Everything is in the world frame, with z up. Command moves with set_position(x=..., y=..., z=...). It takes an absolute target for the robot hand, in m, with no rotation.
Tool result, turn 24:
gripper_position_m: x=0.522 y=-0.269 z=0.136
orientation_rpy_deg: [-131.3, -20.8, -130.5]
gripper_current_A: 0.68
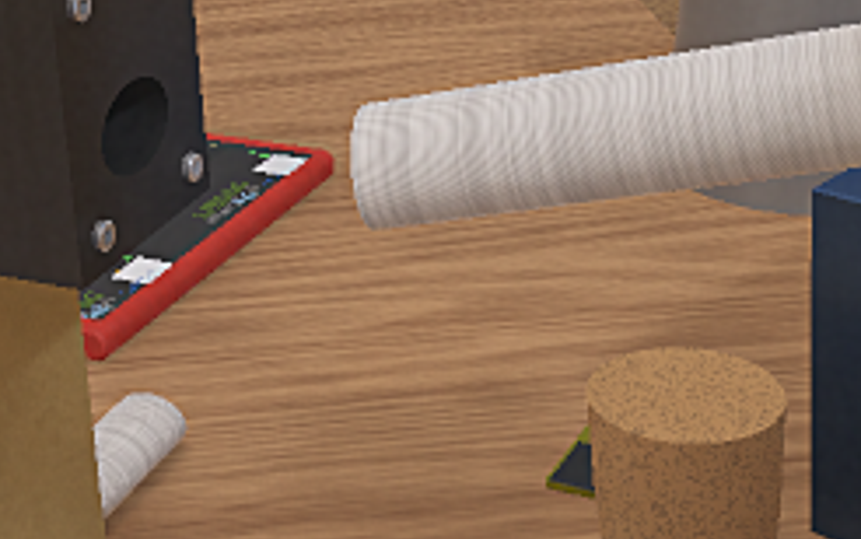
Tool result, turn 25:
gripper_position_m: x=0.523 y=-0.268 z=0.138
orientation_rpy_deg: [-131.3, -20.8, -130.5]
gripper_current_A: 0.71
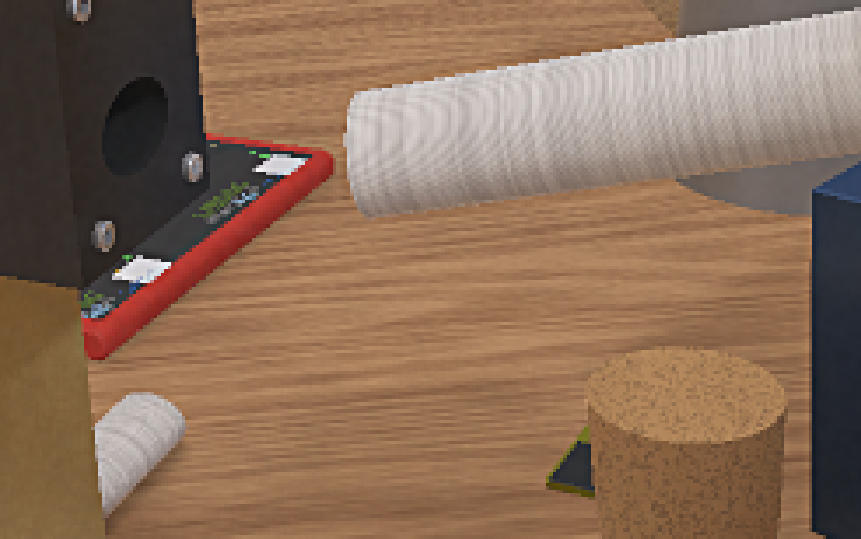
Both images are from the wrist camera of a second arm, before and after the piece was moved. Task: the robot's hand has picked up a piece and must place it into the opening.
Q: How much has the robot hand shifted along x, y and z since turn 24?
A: x=0.001 y=0.001 z=0.002
